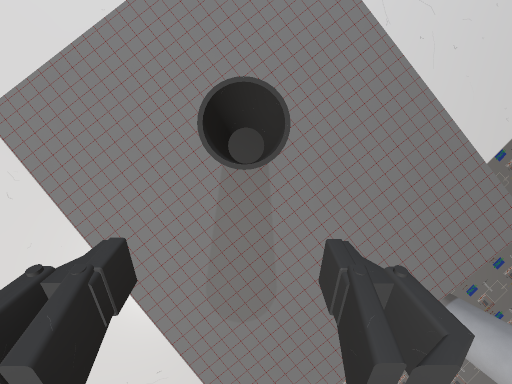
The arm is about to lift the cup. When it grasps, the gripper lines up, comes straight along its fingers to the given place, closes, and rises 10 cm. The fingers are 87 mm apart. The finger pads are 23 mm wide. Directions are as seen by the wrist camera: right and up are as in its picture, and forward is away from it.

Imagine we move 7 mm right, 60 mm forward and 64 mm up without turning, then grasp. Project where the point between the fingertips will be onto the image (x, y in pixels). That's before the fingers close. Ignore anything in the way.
(248, 147)

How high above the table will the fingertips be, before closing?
65 mm

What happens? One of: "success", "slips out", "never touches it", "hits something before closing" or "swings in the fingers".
success

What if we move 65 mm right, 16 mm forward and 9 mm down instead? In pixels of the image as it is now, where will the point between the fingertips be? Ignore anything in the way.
(353, 268)

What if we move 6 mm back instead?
(226, 265)

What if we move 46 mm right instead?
(328, 260)

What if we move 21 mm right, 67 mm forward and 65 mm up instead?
(266, 147)

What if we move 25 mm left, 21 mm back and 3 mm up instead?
(152, 269)

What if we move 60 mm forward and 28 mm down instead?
(238, 275)

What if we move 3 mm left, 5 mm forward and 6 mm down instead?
(222, 269)
